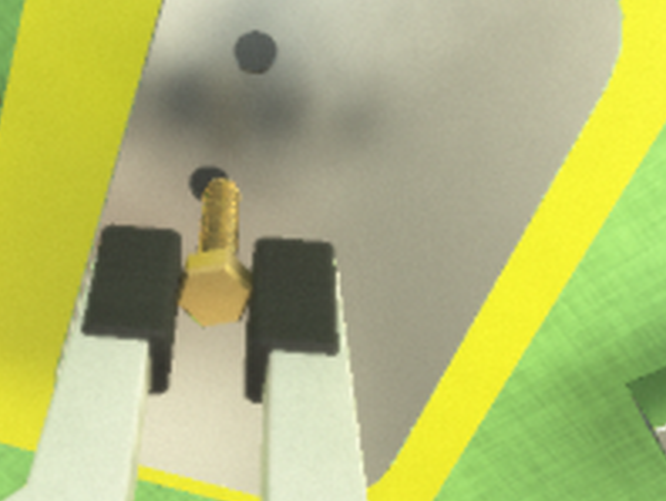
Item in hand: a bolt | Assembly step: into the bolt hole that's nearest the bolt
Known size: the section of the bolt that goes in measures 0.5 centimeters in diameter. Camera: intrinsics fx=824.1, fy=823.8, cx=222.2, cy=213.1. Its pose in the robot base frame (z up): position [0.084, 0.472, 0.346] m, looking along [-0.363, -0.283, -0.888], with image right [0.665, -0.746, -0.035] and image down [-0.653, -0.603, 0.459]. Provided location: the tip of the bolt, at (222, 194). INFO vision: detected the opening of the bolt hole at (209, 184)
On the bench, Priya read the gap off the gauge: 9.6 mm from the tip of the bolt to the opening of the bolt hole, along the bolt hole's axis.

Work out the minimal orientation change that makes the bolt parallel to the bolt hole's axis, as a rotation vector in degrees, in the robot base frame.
[0, 0, 0]
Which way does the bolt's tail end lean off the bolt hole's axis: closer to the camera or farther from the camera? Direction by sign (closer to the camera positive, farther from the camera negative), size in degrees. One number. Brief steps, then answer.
If it were straight, the bolt would be seen about 26° from end-on
It's seen about 26° from end-on
Its tail end leans 26 - 26 = 0°
=> 0
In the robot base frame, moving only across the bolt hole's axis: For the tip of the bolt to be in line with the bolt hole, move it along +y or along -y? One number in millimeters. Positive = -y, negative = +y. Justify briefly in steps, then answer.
Move right ≈ -1.9 mm, along [0.59, -0.80, 0.00]
Move farther from the camera ≈ 3.3 mm, along [-0.80, -0.59, 0.00]
y: -1.9 × -0.8 + 3.3 × -0.59 = -0.4 mm
=> 0.4
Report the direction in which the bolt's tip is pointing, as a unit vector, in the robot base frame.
[0.00, 0.00, -1.00]
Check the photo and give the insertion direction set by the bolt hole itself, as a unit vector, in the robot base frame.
[0.00, 0.00, -1.00]
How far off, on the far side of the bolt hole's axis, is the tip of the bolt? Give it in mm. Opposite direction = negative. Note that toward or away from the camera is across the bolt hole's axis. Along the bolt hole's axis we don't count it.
-3.3
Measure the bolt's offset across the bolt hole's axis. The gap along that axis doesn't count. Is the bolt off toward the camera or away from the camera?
toward the camera
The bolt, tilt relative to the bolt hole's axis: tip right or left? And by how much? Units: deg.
0 degrees
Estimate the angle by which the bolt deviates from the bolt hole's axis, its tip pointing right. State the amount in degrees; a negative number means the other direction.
0
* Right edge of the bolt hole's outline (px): (229, 186)
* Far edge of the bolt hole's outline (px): (207, 202)
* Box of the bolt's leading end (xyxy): [204, 178, 239, 209]
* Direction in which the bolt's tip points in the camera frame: [0.03, -0.46, 0.89]
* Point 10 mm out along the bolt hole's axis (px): (205, 215)
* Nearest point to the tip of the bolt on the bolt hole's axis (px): (205, 214)
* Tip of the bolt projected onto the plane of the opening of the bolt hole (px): (224, 165)
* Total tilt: 0 degrees
